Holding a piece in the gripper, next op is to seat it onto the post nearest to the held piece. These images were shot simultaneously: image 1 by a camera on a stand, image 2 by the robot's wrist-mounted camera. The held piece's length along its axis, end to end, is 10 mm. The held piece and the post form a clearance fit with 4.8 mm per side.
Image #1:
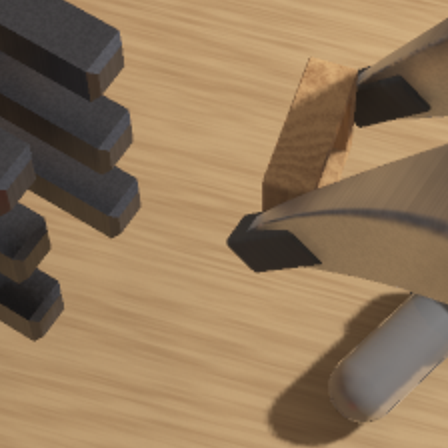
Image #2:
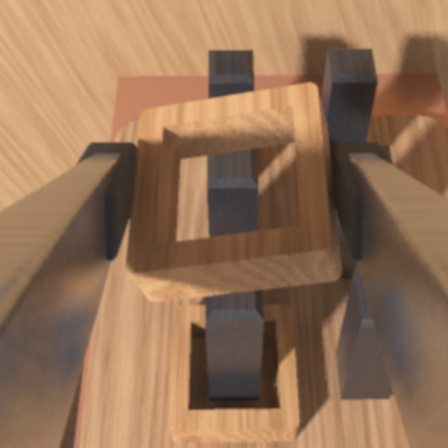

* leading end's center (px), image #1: (285, 155)
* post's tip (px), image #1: (111, 70)
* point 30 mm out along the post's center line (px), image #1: (233, 138)
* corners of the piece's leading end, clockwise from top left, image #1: (310, 53), (306, 132), (261, 254), (261, 181)
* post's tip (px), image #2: (233, 289)
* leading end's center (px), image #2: (241, 205)
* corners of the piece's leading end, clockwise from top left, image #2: (159, 143), (326, 117), (343, 281), (146, 303)
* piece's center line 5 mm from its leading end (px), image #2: (234, 188)
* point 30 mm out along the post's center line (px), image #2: (233, 210)
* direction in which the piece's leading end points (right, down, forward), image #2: [0.24, 0.65, 0.72]
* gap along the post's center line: 43.1 mm
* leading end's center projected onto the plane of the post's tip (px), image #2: (240, 322)
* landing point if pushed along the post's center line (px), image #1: (106, 55)

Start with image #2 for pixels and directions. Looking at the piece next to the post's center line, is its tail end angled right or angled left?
left

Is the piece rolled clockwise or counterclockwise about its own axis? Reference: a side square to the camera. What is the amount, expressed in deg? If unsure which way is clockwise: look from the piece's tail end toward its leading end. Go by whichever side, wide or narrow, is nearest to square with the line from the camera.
clockwise, 21°

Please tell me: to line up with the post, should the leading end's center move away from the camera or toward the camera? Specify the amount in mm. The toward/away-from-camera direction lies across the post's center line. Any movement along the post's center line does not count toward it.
away, 7.1 mm

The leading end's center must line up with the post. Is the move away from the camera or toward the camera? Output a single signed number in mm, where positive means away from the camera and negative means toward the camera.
7.1
